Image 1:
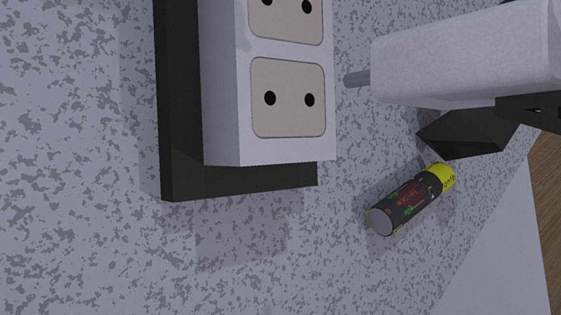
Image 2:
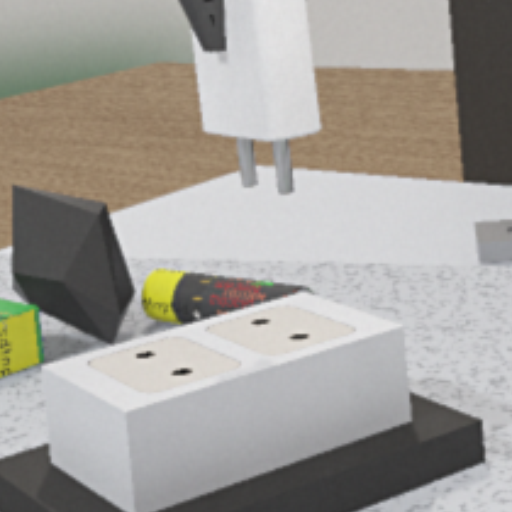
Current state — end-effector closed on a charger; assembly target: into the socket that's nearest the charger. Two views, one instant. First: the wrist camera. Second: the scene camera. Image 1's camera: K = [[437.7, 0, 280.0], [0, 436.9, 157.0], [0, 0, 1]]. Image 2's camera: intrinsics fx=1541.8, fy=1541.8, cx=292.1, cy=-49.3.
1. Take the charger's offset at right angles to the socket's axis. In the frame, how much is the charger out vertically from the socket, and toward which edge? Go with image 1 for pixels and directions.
1 mm, toward the top edge
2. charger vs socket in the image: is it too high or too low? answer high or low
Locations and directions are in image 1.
high
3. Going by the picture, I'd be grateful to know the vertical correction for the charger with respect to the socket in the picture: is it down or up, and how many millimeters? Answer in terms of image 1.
Down, 1 mm
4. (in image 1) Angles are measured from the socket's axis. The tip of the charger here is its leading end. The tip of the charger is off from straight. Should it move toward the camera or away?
away
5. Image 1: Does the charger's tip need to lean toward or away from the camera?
It needs to lean away from the camera.
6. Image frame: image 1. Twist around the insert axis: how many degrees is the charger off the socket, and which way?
2°, clockwise
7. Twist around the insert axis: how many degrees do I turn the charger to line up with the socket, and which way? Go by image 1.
2°, counterclockwise
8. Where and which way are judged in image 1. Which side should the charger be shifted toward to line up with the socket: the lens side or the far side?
the far side
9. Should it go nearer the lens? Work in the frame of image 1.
No
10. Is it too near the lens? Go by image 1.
Yes
